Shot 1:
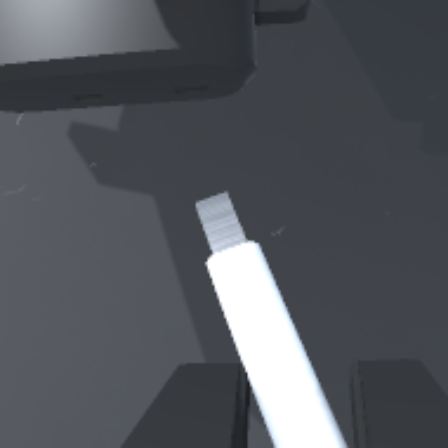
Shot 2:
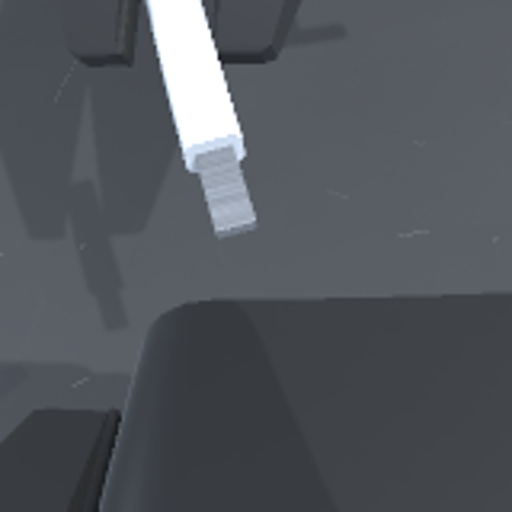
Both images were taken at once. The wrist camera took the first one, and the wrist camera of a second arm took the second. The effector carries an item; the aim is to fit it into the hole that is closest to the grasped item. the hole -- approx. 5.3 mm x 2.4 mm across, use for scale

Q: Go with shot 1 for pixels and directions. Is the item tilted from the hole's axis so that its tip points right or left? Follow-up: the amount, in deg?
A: 14.7° left
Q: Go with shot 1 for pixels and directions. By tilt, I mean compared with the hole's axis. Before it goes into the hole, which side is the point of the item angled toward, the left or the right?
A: It's angled toward the left.
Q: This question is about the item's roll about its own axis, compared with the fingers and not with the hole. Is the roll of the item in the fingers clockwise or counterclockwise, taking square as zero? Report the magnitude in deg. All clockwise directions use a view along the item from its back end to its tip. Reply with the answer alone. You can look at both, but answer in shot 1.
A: 4.6° counterclockwise
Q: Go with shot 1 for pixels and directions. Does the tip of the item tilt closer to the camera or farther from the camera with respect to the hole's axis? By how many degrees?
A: 27.9° farther
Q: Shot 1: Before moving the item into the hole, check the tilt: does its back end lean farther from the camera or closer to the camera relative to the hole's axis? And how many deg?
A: 27.9° closer
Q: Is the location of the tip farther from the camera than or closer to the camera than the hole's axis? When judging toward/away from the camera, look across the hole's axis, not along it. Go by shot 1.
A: closer
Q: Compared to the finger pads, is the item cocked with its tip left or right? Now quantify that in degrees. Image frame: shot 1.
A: 20.2° left
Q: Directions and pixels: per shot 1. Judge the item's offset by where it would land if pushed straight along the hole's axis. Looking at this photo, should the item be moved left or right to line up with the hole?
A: It should be moved left.
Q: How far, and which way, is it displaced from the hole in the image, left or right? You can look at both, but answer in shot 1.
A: 3 mm right
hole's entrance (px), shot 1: (191, 90)
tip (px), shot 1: (211, 201)
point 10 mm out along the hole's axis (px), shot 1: (192, 153)
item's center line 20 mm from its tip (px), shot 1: (259, 323)
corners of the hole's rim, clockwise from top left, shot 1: (173, 88), (208, 86), (210, 92), (176, 94)
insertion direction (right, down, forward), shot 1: [-0.05, -0.96, 0.27]
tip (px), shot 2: (236, 229)
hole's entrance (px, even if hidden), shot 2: (251, 369)
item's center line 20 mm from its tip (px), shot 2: (197, 92)
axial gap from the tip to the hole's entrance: 18 mm
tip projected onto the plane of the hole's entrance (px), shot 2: (214, 344)
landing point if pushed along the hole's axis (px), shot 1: (209, 80)
